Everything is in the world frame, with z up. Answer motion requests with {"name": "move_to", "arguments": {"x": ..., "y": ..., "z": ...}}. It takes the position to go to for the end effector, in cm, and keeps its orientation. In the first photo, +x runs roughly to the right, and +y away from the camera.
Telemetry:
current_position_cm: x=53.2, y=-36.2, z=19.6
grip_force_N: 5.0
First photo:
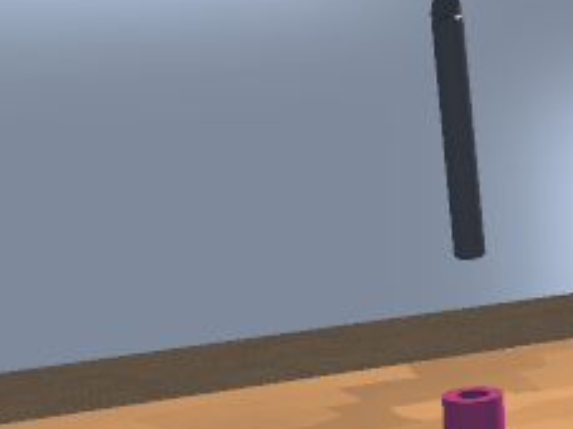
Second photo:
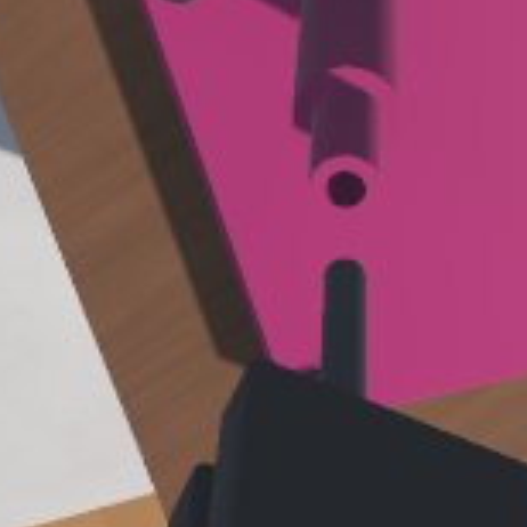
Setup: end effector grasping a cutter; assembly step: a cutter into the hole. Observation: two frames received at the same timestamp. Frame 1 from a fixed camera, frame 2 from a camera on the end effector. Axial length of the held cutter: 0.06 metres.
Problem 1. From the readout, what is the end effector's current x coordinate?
53.2
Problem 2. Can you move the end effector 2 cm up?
{"name": "move_to", "arguments": {"x": 53.2, "y": -36.2, "z": 21.6}}
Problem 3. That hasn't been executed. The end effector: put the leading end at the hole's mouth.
{"name": "move_to", "arguments": {"x": 53.2, "y": -36.2, "z": 18.1}}
